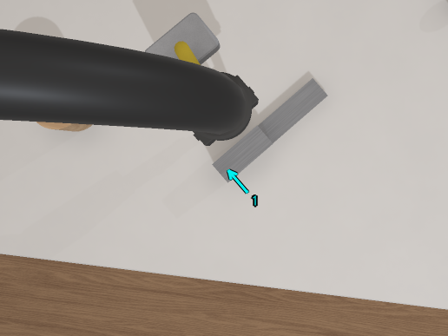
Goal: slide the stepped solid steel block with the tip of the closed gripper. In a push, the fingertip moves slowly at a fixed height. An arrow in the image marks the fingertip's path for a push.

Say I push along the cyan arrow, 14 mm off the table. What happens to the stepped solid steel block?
It slides, and turns clockwise by about 10° (seen from above).
